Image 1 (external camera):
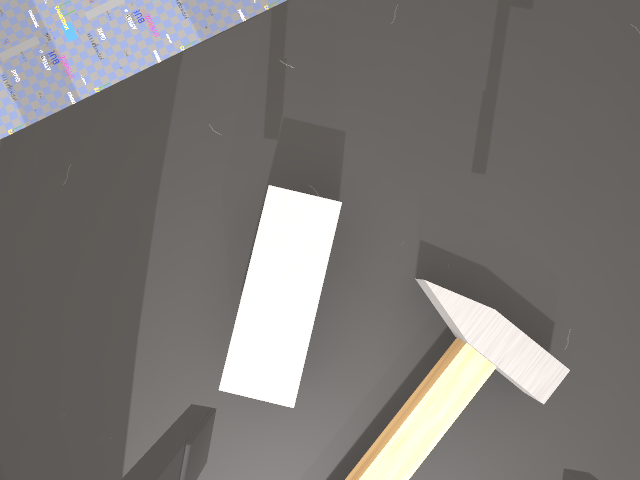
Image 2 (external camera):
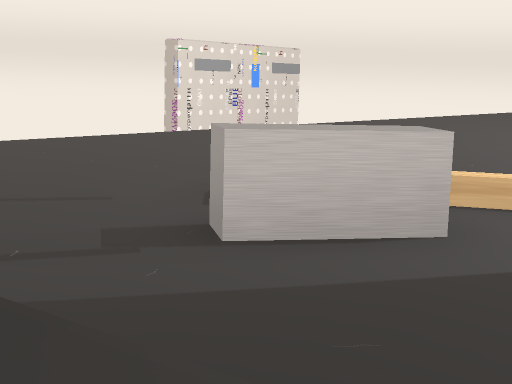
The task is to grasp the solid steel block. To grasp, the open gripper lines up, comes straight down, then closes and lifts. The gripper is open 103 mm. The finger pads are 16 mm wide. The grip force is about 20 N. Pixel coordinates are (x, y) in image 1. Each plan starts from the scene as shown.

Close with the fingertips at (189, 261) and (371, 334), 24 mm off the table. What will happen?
It's held firmly, and lifts cleanly.

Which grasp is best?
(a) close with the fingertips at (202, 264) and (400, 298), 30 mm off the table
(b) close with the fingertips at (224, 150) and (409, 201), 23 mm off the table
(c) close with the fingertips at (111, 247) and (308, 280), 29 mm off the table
(a)

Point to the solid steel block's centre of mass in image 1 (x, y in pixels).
(284, 292)

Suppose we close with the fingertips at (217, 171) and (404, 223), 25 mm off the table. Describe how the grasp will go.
It swings in the fingers, since they grip too far from its center of mass.

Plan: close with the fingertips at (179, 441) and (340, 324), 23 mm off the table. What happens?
It slips out as the fingers close.

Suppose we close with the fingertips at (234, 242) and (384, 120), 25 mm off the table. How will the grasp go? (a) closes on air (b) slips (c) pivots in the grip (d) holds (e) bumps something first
b

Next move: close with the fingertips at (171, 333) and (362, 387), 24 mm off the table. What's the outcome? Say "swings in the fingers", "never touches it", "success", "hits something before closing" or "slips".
swings in the fingers

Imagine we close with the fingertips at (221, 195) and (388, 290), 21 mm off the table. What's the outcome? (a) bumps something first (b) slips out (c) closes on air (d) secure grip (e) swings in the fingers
e
